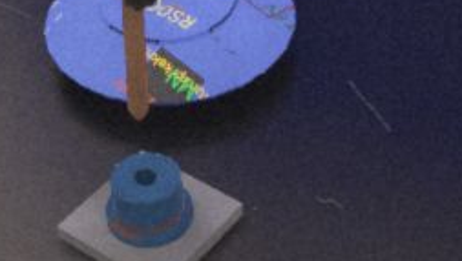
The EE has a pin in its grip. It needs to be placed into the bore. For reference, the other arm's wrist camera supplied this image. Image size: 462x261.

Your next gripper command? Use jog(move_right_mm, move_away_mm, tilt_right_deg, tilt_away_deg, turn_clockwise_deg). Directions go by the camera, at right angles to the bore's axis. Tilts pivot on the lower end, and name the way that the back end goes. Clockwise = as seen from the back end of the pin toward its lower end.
jog(-0.1, 7.8, -3, -2, 0)
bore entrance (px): [145, 176]
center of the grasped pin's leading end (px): [139, 117]
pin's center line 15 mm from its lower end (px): [135, 60]
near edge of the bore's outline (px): [146, 185]
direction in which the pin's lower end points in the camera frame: [0.04, 0.80, 0.60]
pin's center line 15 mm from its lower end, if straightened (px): [132, 62]
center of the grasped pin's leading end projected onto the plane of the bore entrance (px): [148, 201]
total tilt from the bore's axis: 3°
